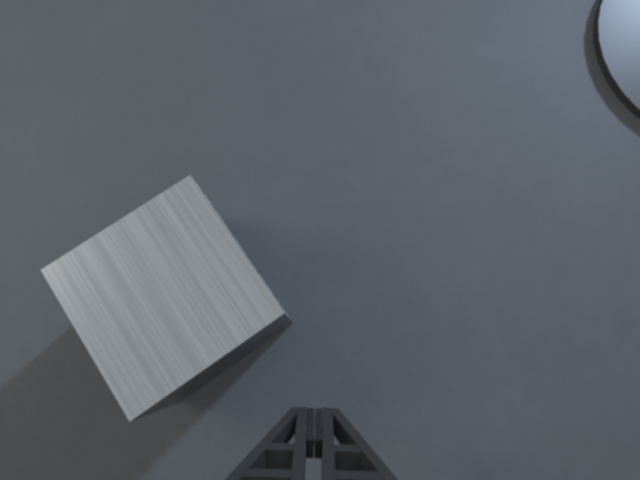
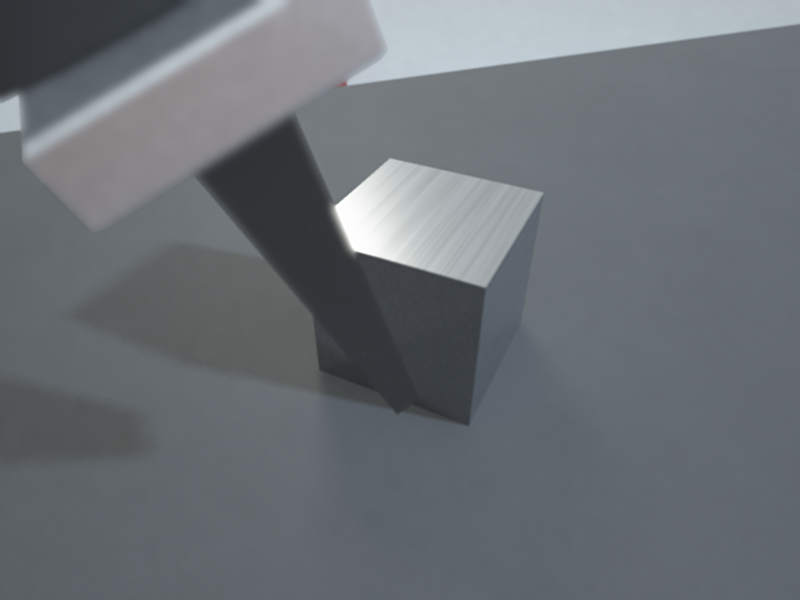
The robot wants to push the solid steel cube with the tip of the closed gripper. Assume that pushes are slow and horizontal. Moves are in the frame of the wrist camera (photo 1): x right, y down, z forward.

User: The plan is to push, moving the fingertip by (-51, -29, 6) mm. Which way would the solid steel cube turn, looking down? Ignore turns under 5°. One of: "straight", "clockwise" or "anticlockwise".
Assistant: clockwise
